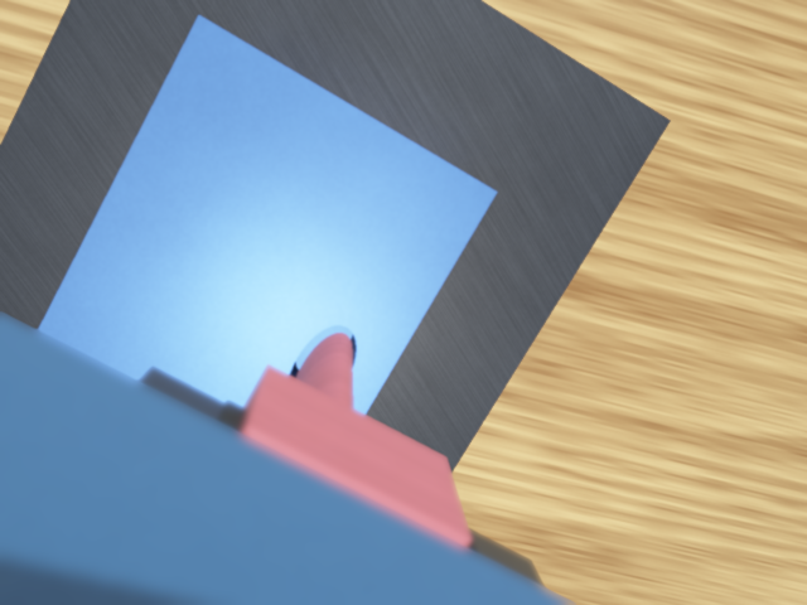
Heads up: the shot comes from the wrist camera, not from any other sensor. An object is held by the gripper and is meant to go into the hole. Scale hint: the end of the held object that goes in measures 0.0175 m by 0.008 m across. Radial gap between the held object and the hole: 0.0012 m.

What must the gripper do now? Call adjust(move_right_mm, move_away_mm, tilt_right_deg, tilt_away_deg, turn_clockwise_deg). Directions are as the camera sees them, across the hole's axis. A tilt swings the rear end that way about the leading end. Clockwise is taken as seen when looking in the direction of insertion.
adjust(-0.3, 0.8, -1, 0, 0)
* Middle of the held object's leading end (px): (321, 373)
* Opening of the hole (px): (320, 372)
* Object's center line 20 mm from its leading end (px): (318, 411)
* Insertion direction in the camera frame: [-0.06, -0.20, 0.98]
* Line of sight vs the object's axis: 17 deg
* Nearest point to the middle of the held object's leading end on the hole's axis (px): (320, 377)
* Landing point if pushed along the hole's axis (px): (322, 368)
